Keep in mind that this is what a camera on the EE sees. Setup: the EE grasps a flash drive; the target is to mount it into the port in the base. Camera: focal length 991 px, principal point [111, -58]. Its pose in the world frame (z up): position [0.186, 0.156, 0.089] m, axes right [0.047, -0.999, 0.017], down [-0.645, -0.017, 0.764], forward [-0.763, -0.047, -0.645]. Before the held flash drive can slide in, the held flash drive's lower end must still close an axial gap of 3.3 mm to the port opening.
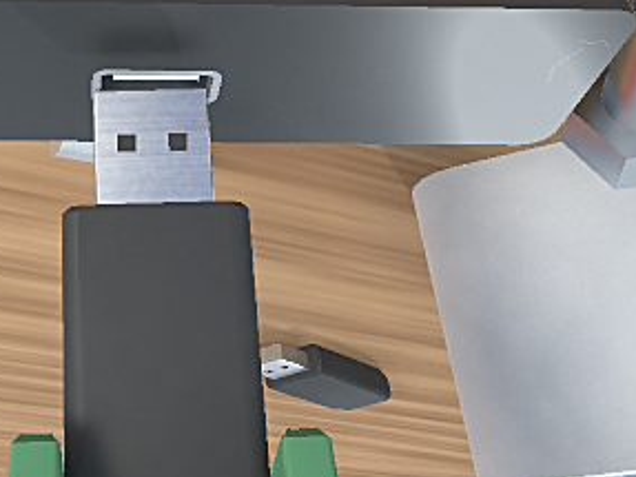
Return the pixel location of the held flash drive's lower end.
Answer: [149, 93]
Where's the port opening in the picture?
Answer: [155, 87]
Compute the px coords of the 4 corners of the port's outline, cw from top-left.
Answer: [101, 74], [214, 75], [208, 99], [99, 98]
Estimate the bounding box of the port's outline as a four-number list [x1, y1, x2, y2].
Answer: [99, 74, 214, 99]
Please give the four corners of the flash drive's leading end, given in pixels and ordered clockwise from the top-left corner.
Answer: [93, 89], [206, 86], [203, 96], [93, 99]
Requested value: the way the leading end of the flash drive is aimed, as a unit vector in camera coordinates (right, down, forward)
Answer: [-0.03, -0.92, 0.38]
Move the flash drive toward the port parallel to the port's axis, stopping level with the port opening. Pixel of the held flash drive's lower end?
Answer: [147, 67]
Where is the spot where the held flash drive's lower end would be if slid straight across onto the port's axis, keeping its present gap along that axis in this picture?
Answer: [157, 112]
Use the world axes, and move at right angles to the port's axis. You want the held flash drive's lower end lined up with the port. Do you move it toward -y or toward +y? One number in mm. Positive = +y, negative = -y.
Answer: -1.2
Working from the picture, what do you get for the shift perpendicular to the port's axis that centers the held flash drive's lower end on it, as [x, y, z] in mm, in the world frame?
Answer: [-4.0, -1.2, 0.0]
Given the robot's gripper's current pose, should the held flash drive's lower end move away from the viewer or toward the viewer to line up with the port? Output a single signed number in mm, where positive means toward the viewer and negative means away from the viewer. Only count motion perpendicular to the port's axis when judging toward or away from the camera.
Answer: -4.1
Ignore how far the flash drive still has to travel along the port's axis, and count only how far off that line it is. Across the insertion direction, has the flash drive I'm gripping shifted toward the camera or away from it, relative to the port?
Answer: It has shifted toward the camera.
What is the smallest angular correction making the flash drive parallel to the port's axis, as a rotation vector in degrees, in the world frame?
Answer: [-2, 18, 0]
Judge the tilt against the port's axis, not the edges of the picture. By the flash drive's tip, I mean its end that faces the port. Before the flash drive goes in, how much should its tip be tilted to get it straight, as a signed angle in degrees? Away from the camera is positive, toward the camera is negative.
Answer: +18°
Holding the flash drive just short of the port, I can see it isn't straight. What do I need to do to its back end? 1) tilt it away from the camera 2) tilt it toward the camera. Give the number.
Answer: 2
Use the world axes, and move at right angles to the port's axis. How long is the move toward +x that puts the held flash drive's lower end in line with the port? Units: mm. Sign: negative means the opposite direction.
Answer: -4.0
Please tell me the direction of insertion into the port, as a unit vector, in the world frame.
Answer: [0.00, 0.00, -1.00]
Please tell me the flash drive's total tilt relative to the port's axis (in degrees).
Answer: 18 deg
